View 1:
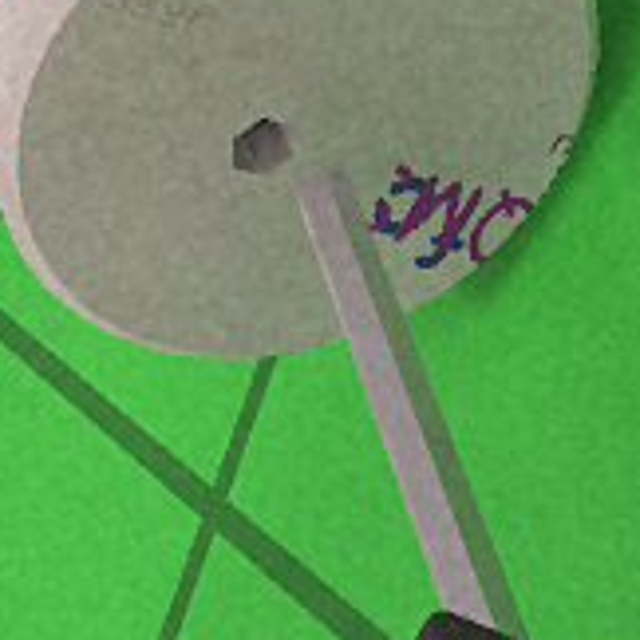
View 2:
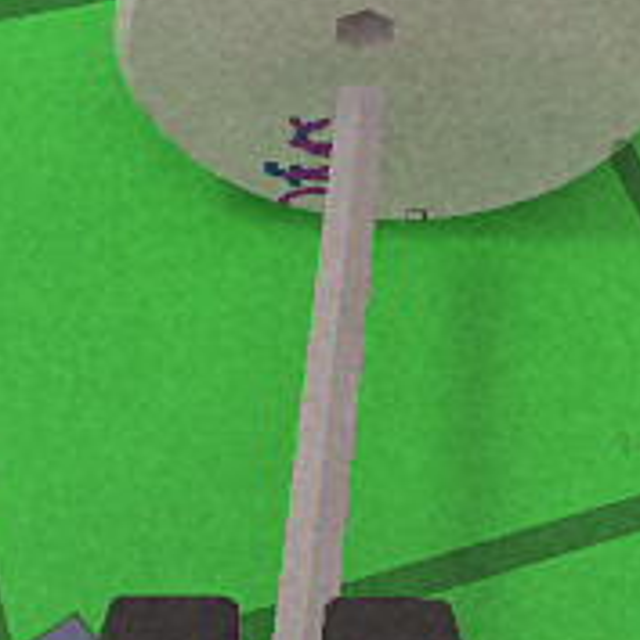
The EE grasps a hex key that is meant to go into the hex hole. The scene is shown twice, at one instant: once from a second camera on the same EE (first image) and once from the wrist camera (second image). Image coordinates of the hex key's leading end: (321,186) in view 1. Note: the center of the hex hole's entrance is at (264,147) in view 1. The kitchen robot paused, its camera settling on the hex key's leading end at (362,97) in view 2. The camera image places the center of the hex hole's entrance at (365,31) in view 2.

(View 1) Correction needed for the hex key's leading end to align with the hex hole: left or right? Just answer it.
Left

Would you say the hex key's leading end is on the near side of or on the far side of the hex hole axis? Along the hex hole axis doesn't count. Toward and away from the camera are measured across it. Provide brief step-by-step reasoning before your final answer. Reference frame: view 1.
View 1: tip at (321,186), hex hole at (264,147)
View 2: tip at (362,97), hex hole at (365,31)
Let g be the gap along the axis, d the offset away from view 1's camera, and s the offset to the right in view 1
s ≈ 1.9 mm
In view 1 it looks 3.6 mm out along the axis: 0.63 g + 0.77 d - 0.01 s = 3.6
In view 2 it looks -0.2 mm across the axis (right is positive): -0.7 d + 0.71 s = -0.2
Solving: g = 3.0 mm, d = 2.2 mm
So: Far side

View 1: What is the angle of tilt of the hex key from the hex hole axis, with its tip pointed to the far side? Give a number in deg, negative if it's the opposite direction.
0

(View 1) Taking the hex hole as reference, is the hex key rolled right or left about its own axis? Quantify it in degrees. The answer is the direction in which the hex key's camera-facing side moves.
4° left

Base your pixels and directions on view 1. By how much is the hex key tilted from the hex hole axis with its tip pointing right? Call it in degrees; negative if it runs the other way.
6
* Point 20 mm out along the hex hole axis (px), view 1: (378,357)
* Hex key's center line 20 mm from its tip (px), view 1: (410,422)
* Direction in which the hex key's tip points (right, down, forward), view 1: [-0.36, -0.56, 0.75]
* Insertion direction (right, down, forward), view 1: [-0.45, -0.51, 0.73]
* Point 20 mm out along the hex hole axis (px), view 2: (365,290)
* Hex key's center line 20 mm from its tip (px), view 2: (335,349)
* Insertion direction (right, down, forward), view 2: [-0.01, -0.75, 0.67]
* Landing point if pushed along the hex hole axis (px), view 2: (362,60)
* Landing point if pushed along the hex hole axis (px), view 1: (305,156)

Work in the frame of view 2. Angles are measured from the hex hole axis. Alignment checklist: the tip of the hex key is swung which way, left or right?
right

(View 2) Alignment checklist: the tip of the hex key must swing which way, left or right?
left

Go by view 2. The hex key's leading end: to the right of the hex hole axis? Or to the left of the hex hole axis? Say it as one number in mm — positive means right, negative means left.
-0.2
